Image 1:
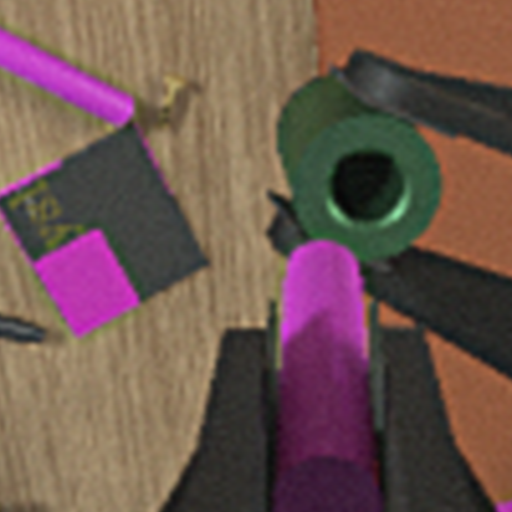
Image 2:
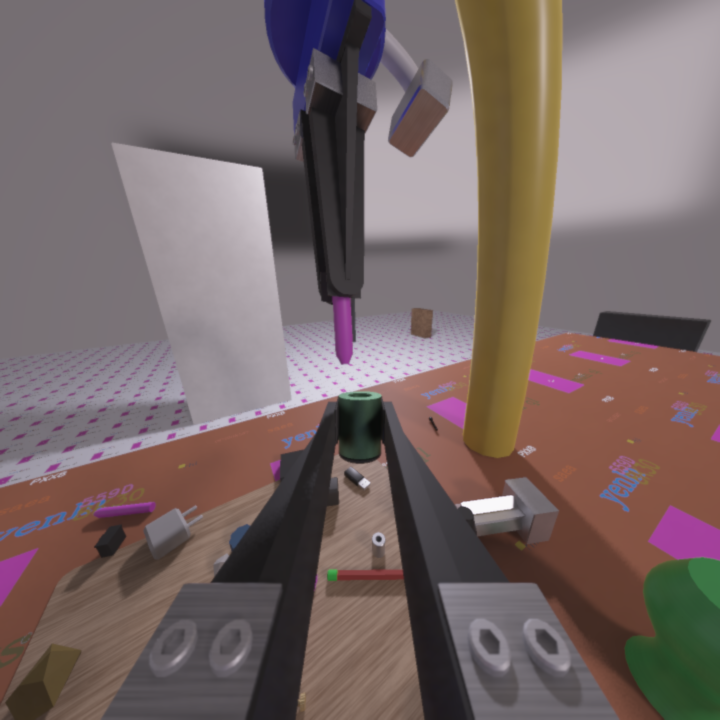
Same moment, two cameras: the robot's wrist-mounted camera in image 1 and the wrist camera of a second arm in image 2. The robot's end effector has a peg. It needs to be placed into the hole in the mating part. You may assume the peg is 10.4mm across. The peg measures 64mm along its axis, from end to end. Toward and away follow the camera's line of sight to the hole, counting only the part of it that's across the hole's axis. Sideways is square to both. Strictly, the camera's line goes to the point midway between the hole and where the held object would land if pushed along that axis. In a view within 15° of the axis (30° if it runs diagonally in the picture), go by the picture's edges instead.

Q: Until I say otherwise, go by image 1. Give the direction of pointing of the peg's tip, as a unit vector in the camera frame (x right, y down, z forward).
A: [0.00, -0.24, 0.97]

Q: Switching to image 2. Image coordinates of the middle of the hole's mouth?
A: (359, 395)

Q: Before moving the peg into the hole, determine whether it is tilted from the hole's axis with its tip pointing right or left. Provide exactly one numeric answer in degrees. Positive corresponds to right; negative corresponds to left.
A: +3.1

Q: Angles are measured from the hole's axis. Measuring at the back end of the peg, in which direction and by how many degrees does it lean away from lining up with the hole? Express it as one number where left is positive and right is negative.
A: +3.1°

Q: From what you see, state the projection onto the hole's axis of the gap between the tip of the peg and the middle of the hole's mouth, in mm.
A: 16.6 mm

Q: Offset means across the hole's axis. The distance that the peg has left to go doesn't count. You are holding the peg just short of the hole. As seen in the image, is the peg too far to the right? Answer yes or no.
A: No

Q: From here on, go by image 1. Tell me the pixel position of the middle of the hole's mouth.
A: (368, 188)

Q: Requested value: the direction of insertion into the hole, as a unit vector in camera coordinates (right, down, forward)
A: [-0.11, -0.23, 0.97]

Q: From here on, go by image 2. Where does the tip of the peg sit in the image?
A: (344, 364)

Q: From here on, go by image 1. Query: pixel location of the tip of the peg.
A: (322, 259)

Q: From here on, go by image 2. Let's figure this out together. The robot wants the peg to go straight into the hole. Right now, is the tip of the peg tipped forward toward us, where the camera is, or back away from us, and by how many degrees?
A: Forward toward us, 5.7 degrees.

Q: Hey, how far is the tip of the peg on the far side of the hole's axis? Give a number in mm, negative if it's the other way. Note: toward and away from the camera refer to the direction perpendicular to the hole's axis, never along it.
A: +6.5

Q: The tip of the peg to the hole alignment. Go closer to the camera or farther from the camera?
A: closer

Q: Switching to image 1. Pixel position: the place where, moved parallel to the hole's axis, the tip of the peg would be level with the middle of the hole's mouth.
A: (309, 222)

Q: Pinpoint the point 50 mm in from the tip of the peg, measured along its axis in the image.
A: (325, 432)

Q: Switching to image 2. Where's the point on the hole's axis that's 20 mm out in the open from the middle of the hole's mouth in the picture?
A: (359, 359)

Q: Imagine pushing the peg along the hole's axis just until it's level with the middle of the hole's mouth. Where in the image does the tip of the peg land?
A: (345, 393)

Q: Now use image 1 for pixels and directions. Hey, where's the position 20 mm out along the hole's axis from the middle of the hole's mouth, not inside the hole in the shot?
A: (390, 230)

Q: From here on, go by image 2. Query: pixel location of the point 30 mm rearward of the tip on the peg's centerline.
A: (342, 313)

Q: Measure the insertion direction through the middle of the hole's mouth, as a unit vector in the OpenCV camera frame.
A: [0.00, 1.00, 0.05]
